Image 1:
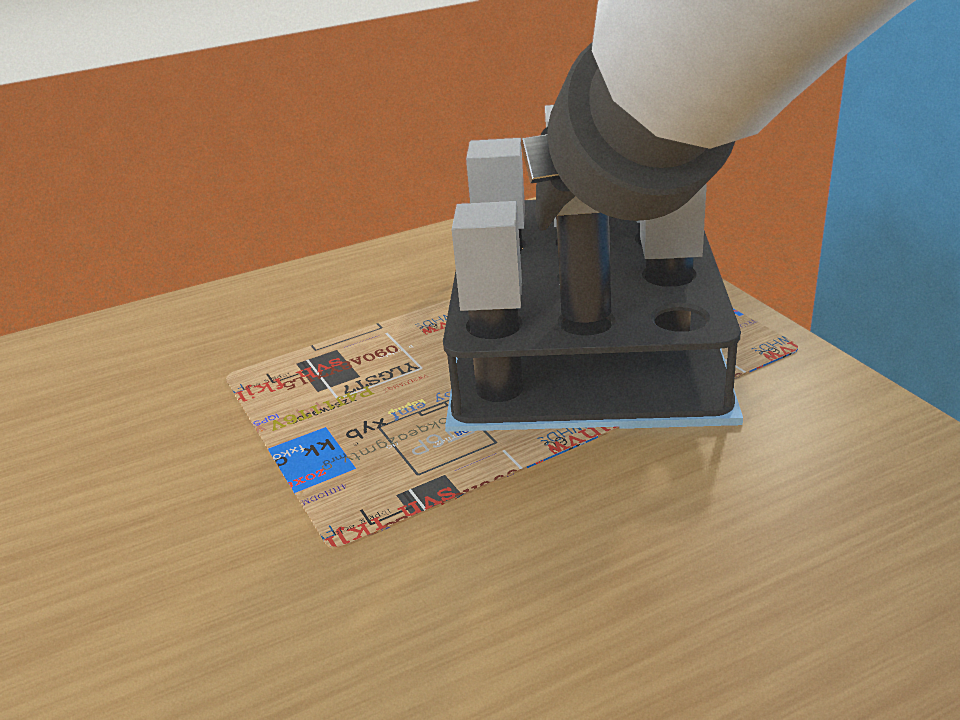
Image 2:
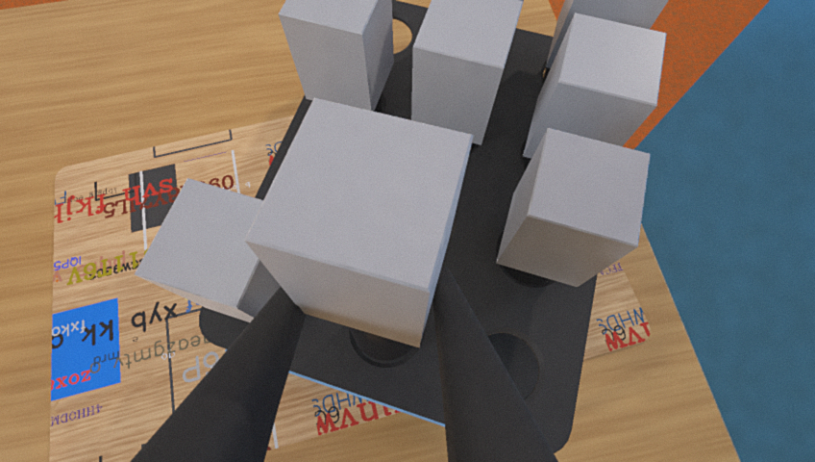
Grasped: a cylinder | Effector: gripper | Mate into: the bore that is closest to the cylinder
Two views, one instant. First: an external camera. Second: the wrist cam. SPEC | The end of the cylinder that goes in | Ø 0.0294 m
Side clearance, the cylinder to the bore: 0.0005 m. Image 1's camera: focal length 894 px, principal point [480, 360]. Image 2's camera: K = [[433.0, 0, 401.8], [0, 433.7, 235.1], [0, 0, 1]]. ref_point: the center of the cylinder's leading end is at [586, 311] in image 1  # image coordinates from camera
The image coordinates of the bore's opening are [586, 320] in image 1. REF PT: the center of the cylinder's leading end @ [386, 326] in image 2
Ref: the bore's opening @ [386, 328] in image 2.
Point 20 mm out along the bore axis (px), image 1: [585, 290]
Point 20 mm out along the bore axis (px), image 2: [384, 320]
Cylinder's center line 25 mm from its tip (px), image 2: [384, 311]
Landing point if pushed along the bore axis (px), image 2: [386, 328]
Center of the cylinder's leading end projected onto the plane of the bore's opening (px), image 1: [586, 320]
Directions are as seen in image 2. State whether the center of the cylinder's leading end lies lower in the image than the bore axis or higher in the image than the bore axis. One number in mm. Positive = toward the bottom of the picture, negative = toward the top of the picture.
0.0
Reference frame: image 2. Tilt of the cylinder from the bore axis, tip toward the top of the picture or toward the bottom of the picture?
Down
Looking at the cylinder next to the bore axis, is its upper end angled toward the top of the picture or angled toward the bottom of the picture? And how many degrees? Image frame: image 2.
4° up
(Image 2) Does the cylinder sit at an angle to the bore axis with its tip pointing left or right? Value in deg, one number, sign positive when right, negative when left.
0
